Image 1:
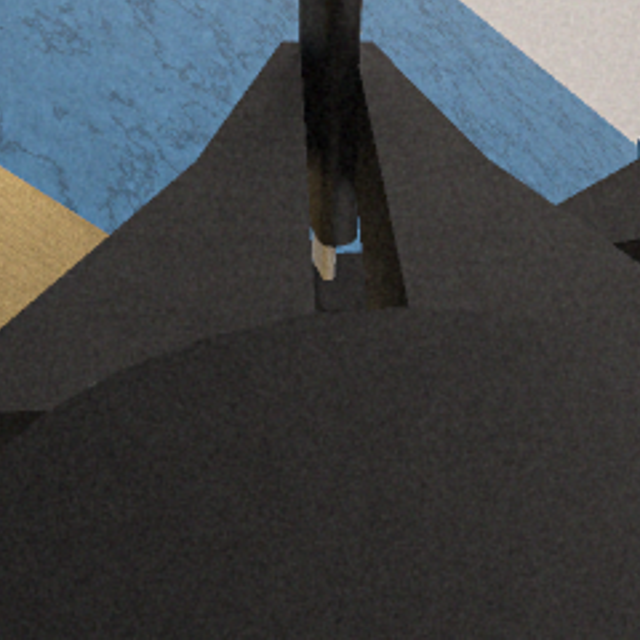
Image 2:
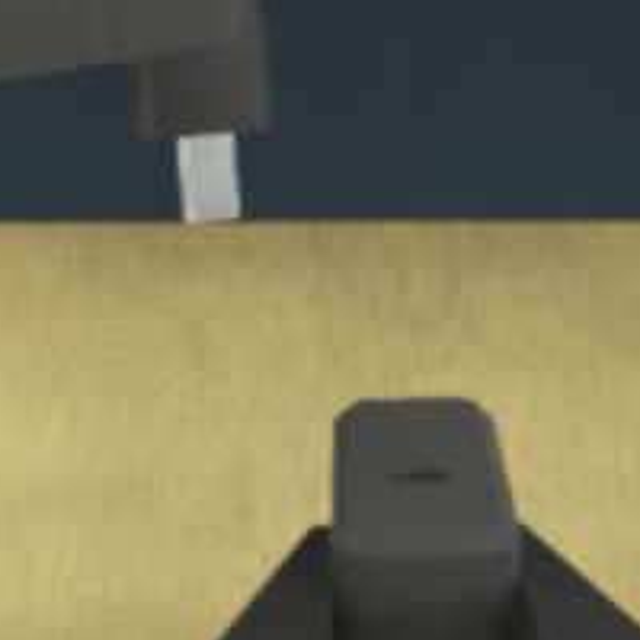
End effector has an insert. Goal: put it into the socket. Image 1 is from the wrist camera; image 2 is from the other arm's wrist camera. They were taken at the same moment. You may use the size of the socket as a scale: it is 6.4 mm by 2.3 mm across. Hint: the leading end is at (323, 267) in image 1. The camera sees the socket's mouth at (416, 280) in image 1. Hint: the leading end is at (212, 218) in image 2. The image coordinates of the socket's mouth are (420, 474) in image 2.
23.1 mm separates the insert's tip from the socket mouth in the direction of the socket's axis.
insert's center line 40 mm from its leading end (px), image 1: (328, 38)
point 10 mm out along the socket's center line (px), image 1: (419, 237)
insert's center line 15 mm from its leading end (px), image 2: (201, 82)
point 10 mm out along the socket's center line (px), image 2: (421, 393)
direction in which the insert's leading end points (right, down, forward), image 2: [0.00, 0.87, 0.49]
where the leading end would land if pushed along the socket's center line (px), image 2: (226, 398)
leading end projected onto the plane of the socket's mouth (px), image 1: (321, 377)
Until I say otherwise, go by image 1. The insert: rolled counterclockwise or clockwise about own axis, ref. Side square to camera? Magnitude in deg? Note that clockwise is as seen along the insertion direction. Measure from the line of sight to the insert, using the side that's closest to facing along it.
Can't tell exactly from this view: somewhere between 1.0° clockwise and 28.0° counterclockwise. A closer look or another angle would help.
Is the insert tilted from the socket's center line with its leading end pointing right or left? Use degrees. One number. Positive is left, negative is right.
0.0
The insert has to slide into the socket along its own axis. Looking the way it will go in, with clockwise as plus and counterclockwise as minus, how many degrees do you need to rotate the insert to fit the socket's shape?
+17.7°
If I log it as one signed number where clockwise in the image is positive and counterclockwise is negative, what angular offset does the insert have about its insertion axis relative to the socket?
-17.7°
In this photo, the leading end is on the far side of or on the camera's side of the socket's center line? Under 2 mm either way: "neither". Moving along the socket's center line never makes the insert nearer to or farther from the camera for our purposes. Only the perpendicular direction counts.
camera's side
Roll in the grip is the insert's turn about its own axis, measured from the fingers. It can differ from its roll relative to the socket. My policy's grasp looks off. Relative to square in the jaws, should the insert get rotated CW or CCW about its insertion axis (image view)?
CW
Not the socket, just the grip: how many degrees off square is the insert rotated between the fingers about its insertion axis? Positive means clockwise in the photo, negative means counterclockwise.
-17.7°
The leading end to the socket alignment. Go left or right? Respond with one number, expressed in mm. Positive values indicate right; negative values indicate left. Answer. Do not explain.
16.0
